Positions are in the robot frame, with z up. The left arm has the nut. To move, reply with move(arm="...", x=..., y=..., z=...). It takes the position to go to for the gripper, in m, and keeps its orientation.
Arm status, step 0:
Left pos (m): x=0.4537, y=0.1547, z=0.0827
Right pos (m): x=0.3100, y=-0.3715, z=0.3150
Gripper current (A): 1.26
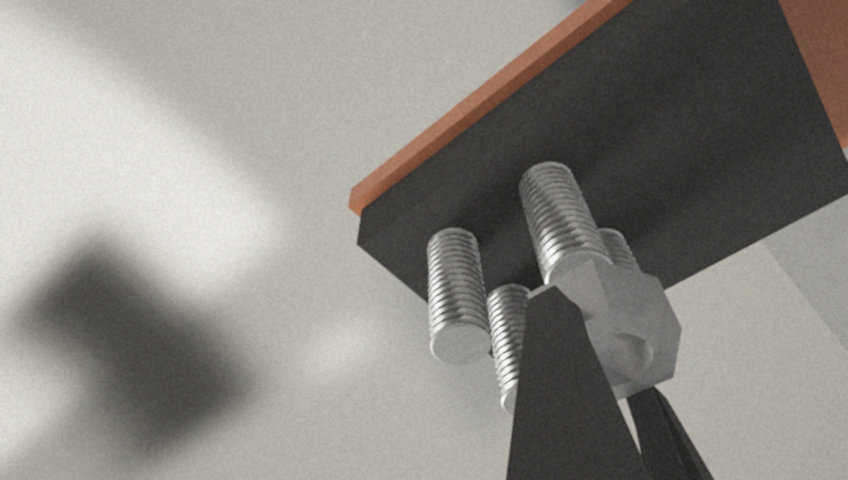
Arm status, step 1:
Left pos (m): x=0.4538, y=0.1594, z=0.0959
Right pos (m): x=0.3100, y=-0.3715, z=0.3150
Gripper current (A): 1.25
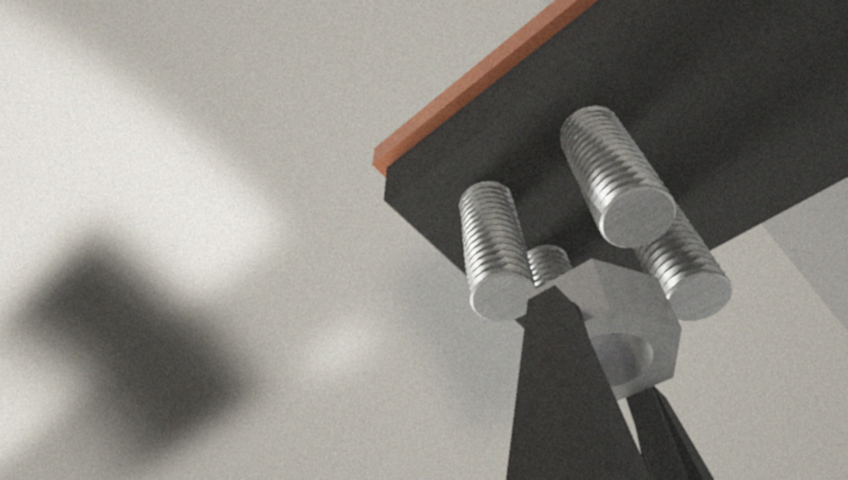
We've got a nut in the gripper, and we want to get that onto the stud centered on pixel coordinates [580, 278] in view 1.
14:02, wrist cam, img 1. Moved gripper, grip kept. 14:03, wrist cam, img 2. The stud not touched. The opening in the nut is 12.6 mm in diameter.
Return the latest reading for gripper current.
1.25 A

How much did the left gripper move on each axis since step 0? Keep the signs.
x=0.0001, y=0.0047, z=0.0132

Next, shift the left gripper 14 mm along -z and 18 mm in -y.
move(arm="left", x=0.4538, y=0.1414, z=0.0819)
